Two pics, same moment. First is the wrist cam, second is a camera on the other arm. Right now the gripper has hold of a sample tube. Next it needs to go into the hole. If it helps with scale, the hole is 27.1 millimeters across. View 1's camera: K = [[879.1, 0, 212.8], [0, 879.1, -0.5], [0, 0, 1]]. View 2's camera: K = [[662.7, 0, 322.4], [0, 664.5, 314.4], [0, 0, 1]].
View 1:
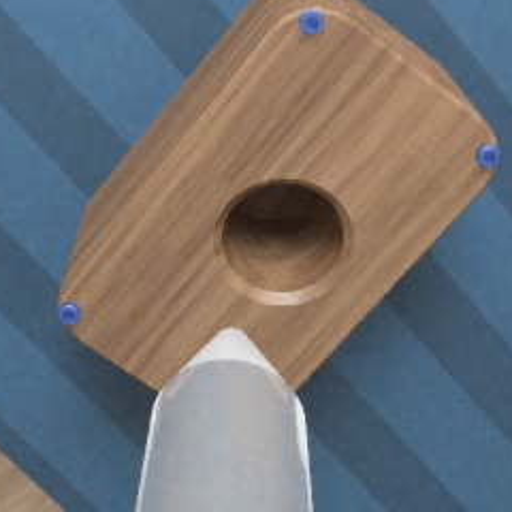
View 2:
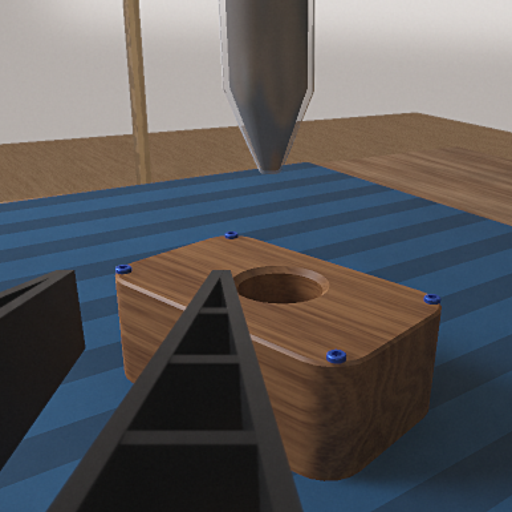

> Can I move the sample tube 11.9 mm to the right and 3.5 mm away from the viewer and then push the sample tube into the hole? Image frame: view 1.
Not yet. Tilt the sample tube's tail end 2° to the right, pivoting on its leading end. Then make that move, and slide it straight in.
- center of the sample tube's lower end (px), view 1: (231, 342)
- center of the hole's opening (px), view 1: (283, 243)
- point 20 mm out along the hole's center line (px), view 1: (291, 295)
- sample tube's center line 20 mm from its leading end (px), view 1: (228, 421)
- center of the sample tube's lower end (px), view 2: (270, 171)
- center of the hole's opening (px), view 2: (280, 283)
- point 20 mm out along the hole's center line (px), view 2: (281, 222)
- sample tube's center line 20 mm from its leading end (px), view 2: (268, 95)
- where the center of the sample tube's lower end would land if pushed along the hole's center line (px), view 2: (269, 298)
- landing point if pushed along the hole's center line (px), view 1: (228, 233)
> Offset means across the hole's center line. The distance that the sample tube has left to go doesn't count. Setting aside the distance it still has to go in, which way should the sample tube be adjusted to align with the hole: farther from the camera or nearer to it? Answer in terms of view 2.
Farther
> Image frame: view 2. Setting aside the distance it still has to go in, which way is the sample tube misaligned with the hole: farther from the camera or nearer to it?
Nearer
